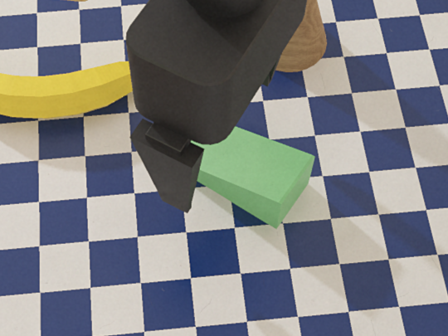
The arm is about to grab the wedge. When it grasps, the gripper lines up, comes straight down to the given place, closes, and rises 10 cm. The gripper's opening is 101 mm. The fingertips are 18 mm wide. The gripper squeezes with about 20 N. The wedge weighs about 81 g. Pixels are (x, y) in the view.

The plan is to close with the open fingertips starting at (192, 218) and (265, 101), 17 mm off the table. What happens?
It's held firmly, and lifts cleanly.
